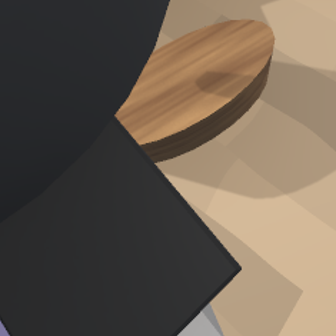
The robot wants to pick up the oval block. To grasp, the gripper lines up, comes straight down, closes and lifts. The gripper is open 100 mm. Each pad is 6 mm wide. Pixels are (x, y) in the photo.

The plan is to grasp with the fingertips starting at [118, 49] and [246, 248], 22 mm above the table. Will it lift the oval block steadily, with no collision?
Yes
